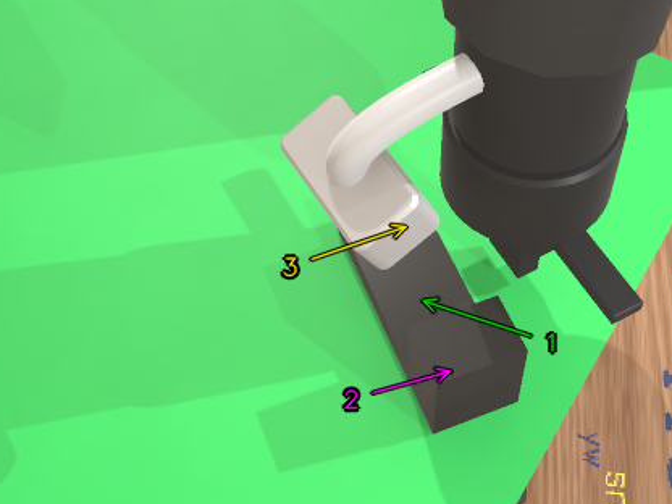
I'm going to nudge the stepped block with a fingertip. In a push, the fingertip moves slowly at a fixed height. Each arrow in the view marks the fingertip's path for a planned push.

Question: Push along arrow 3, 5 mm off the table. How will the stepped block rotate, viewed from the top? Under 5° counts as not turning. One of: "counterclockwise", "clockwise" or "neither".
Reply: clockwise
